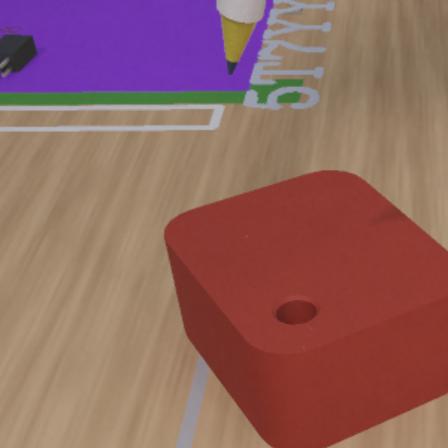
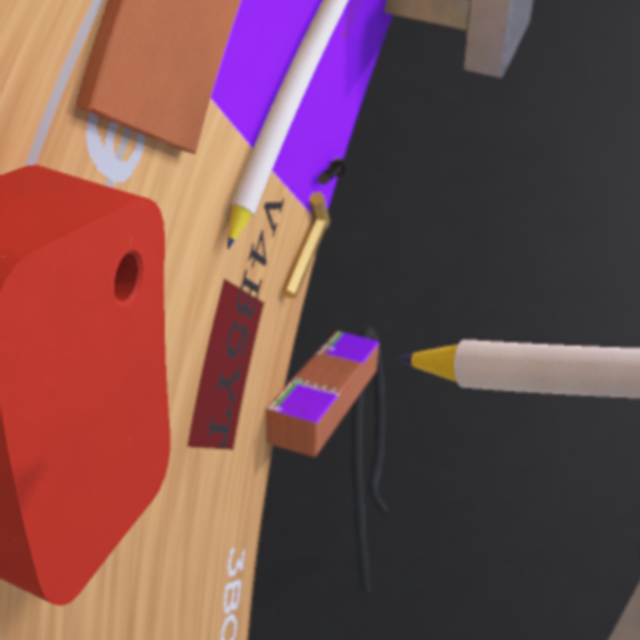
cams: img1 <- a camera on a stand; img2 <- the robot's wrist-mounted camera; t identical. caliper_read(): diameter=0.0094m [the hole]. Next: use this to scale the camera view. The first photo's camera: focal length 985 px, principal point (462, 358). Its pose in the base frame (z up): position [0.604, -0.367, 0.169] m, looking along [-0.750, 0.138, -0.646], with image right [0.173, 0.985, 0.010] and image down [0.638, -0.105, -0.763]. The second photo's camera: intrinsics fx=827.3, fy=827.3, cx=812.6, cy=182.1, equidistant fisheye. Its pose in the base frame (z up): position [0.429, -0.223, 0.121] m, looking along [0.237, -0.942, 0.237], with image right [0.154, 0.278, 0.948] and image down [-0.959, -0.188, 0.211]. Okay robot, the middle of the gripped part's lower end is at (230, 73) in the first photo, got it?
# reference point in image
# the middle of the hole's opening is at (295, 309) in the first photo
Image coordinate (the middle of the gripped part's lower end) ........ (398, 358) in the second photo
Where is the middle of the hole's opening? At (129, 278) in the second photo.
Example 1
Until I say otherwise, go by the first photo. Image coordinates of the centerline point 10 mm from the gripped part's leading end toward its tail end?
(237, 27)
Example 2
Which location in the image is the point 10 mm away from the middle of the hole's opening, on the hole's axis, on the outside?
(291, 274)
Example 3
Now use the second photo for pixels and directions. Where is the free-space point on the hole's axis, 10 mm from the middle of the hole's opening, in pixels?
(169, 291)
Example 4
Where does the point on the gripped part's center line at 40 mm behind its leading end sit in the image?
(602, 371)
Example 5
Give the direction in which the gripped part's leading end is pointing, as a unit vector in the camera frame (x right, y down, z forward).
[-1.00, -0.01, -0.01]
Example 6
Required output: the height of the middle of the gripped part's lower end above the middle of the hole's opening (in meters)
0.057 m
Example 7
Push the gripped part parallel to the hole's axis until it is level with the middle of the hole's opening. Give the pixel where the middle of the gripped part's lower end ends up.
(144, 287)
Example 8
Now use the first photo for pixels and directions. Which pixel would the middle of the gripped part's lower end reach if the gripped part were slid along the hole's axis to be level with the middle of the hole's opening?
(265, 309)
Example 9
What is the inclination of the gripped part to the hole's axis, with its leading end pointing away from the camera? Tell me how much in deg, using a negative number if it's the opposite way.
+10
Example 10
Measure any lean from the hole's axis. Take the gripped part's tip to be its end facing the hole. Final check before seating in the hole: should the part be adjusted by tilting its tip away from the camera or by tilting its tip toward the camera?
It should be adjusted by tilting its tip 10° toward the camera.
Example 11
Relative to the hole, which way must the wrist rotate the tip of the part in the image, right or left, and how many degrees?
Right, 15 degrees
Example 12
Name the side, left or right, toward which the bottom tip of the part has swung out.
left
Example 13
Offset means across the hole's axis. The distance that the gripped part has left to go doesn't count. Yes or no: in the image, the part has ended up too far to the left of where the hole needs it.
Yes
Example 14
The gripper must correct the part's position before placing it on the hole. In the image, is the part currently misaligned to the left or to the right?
To the left
